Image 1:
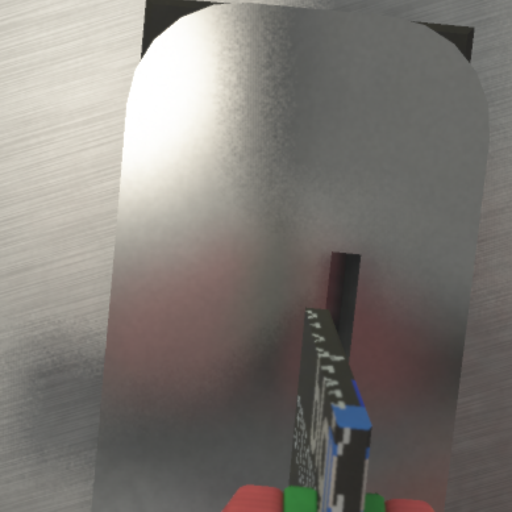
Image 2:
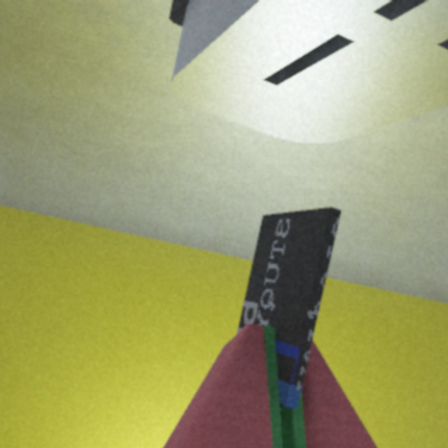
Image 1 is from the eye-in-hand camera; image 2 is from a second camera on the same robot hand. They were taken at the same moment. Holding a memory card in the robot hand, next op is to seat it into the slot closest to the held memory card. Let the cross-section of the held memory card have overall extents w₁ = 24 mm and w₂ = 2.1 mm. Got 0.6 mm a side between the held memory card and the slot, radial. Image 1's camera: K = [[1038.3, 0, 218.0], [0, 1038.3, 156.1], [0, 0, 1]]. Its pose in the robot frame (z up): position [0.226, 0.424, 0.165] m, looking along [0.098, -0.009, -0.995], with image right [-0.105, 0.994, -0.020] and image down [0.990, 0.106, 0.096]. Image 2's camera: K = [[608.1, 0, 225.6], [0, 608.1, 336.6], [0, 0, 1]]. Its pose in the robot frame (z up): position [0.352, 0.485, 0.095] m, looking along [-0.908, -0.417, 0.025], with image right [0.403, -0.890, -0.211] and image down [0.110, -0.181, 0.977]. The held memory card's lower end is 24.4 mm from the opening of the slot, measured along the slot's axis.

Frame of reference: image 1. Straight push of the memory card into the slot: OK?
Not yet. Shift the memory card 5 mm right and 1 mm away from the camera. Then guide it straight in.

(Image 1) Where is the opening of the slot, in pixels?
(334, 361)

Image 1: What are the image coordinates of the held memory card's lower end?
(304, 438)

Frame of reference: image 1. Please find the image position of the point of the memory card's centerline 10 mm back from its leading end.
(311, 480)

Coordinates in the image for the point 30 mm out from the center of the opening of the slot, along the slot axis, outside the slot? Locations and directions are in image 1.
(366, 465)

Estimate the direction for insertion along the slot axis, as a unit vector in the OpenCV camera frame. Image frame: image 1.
[0.02, -0.10, 1.00]

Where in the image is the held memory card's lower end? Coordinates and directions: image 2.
(298, 212)

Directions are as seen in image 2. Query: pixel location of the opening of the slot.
(303, 62)

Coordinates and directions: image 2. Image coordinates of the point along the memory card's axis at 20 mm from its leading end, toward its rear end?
(273, 325)

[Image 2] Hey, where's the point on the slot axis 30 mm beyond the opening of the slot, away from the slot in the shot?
(266, 237)

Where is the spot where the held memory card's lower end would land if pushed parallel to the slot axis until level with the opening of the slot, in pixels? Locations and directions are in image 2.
(328, 72)

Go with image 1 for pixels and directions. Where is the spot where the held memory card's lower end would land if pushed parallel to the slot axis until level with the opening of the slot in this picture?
(291, 360)
